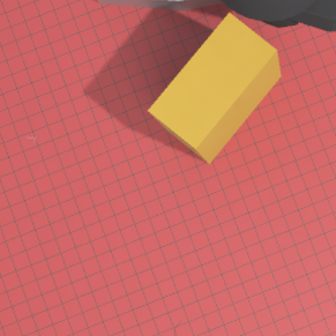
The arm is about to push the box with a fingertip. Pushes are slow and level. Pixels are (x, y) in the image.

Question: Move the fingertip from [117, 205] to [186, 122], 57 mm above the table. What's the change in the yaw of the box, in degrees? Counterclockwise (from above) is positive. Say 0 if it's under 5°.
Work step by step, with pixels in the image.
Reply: In the image, it goes mostly up.
The center of mass is at [218, 92]. Projected to the push's height, it's at [215, 86].
The push's line passes through the center of mass.
Pushing up, through the center of mass, slides it with almost no turn.
Answer: 0
